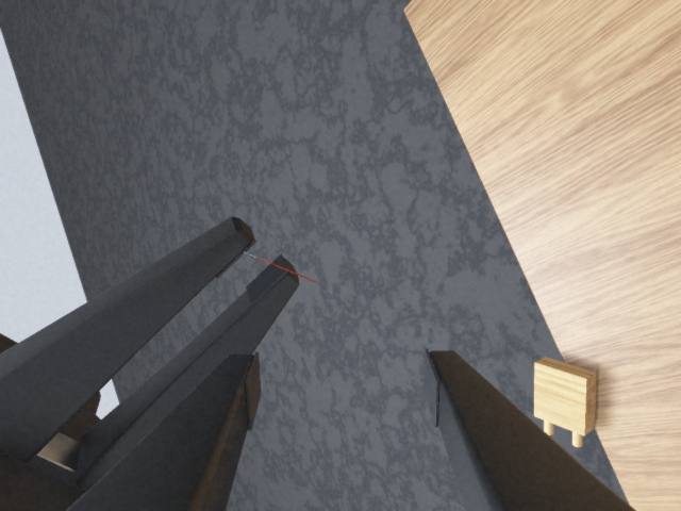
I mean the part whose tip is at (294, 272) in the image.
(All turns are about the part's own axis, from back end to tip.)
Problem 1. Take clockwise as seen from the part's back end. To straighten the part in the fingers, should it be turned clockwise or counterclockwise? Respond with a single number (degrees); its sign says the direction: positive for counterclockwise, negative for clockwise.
+16.3
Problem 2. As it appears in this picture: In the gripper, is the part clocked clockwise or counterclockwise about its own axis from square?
counterclockwise
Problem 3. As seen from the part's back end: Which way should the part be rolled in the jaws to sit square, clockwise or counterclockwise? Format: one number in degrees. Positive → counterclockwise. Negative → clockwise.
+16.3
